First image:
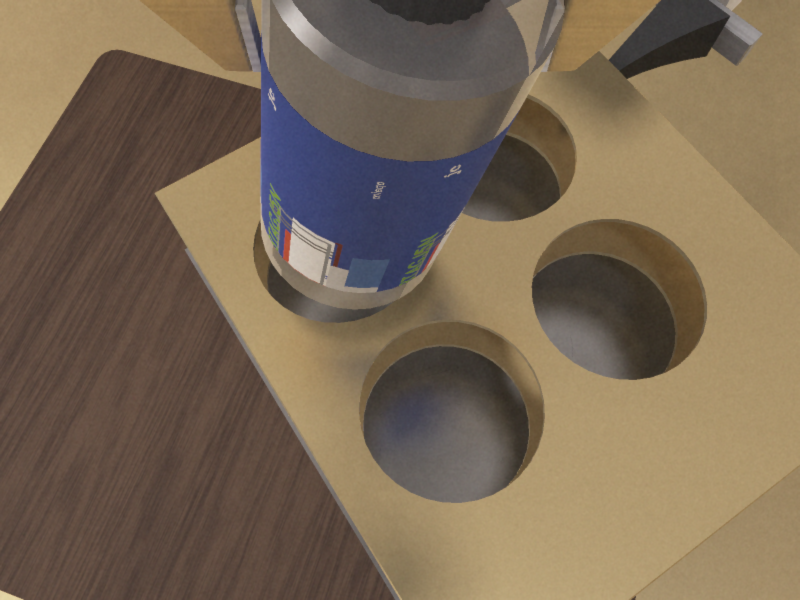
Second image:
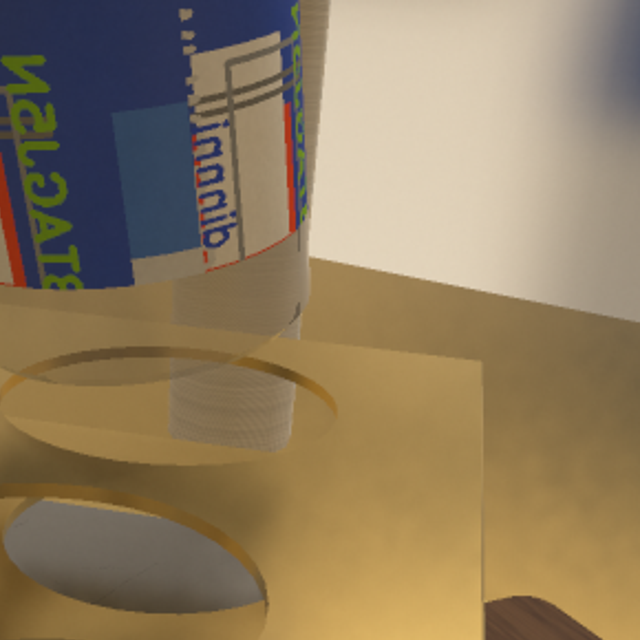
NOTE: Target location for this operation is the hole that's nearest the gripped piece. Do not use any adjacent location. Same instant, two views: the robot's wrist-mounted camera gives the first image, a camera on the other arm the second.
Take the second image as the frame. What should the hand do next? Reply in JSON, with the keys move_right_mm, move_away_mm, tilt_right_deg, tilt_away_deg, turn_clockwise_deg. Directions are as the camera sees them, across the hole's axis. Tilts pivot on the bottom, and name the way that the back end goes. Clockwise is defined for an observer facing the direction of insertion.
{"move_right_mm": 5.1, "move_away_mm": 1.6, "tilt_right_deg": 8, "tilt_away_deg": 7, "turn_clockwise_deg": 0}
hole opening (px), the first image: (337, 243)
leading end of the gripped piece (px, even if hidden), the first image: (350, 229)
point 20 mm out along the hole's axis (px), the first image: (331, 210)
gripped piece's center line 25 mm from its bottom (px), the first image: (363, 183)
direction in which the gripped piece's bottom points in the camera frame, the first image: [-0.19, 0.37, 0.91]
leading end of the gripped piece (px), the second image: (137, 313)
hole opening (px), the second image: (169, 397)
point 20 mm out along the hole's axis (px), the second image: (174, 265)
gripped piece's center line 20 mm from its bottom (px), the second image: (118, 173)
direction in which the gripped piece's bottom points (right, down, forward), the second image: [0.07, 0.83, 0.55]
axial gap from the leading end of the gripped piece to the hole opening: 13.2 mm
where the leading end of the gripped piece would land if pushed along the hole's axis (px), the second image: (135, 399)
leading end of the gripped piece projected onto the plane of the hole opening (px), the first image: (353, 250)
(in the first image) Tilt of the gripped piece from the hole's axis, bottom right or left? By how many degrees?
11° left
